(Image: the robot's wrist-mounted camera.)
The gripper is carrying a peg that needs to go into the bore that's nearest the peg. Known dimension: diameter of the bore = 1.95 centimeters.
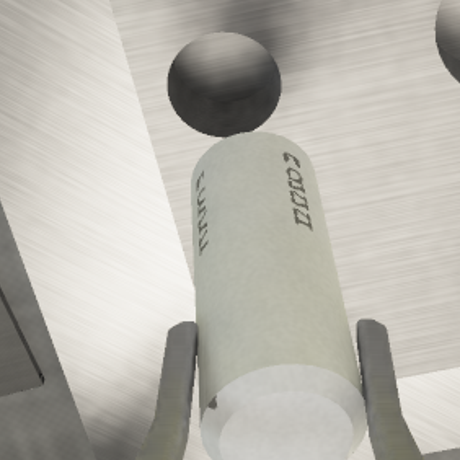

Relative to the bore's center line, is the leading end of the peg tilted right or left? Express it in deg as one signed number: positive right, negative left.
-4
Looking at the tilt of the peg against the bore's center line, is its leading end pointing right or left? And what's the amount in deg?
left, 4°
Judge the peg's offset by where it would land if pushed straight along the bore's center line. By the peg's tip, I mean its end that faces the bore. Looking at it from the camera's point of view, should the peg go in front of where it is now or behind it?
front
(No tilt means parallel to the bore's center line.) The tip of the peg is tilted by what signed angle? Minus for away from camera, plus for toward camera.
+6°
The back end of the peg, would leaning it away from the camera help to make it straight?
No
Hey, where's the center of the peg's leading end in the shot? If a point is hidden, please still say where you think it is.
[252, 177]
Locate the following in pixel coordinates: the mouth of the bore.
[224, 86]
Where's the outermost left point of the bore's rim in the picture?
[166, 84]
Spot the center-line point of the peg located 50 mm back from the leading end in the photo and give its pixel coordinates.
[284, 426]
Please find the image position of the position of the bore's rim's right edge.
[281, 87]
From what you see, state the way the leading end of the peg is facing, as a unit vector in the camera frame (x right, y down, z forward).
[-0.10, -0.51, 0.86]
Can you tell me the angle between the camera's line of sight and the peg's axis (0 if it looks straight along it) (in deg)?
34°
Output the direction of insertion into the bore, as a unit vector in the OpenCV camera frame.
[-0.03, -0.41, 0.91]
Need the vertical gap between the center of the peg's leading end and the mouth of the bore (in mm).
23.3 mm
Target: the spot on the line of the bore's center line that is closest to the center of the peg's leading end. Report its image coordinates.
[221, 146]
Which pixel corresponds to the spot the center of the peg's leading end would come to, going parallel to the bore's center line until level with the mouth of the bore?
[251, 114]
